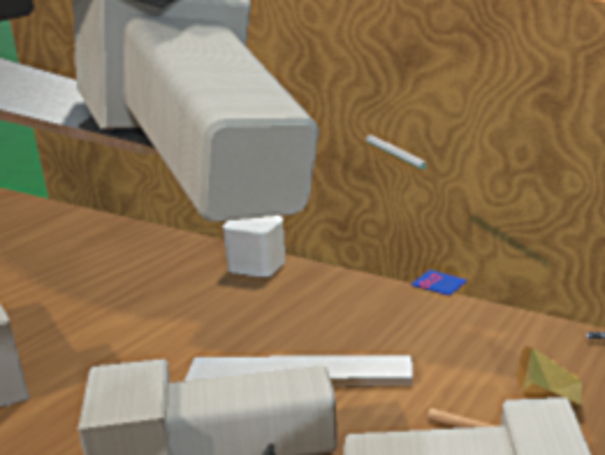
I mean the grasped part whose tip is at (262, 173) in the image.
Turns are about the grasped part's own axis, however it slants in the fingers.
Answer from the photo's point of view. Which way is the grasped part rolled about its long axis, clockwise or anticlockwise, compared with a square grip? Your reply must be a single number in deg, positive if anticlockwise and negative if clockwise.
-4

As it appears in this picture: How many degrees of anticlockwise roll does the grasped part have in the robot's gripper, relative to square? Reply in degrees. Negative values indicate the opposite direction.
-4

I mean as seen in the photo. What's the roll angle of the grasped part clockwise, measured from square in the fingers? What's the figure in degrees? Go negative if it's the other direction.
+4
